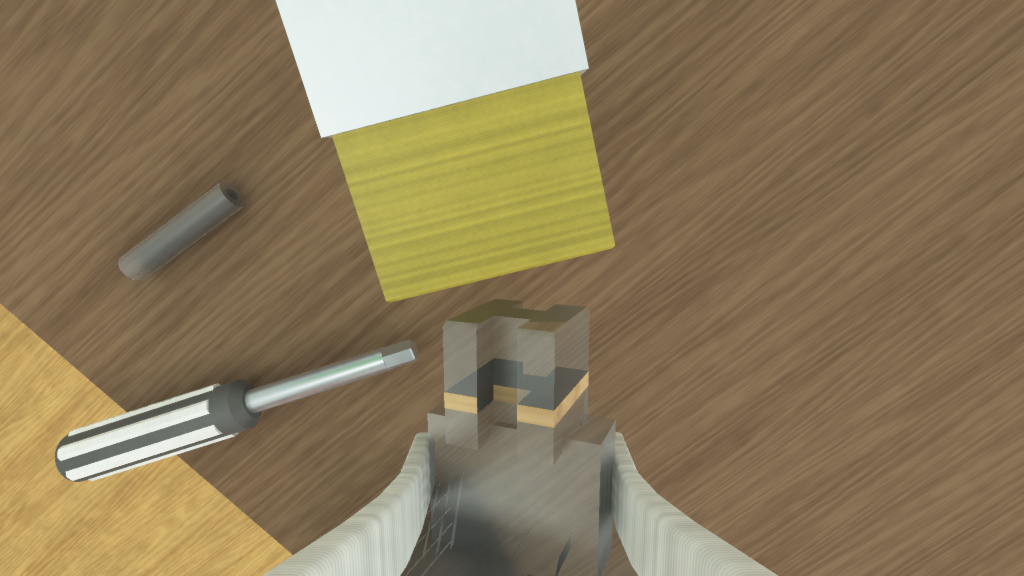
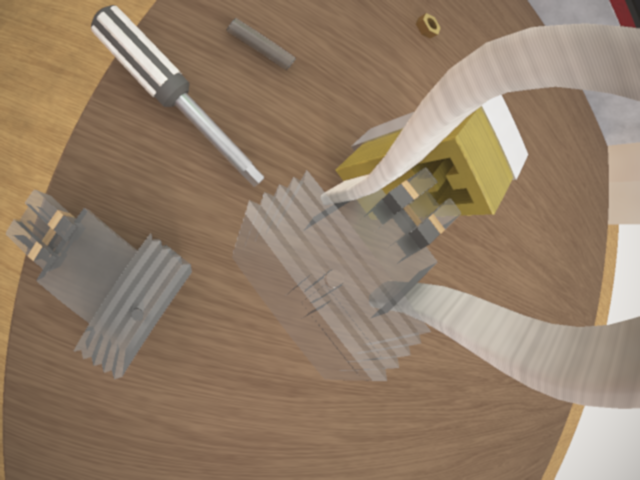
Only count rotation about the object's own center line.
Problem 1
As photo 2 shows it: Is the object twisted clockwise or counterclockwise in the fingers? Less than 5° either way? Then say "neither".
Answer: Counterclockwise
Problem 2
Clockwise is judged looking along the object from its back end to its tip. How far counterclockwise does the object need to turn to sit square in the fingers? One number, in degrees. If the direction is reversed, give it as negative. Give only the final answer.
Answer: -23.0
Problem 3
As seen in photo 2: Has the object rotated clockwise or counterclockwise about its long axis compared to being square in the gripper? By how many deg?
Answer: 23.0° counterclockwise
